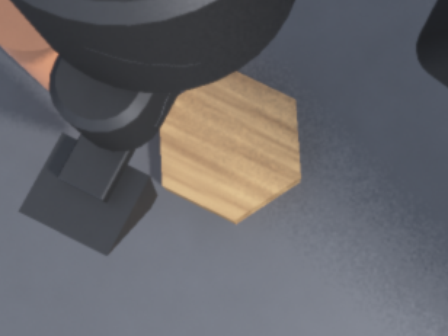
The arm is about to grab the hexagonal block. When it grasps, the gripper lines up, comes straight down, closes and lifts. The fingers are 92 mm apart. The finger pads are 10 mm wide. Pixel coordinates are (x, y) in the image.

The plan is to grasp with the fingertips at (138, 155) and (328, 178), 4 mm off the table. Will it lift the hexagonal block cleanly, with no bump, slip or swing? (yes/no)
yes
